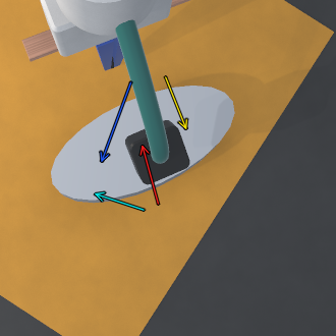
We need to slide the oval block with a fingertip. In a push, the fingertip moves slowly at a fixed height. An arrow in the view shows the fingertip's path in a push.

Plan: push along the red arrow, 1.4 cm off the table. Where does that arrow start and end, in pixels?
From (158, 204) to (142, 146)

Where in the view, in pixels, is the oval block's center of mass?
(142, 145)

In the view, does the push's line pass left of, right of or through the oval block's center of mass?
Through it

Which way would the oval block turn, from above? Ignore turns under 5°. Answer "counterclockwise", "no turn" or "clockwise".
no turn
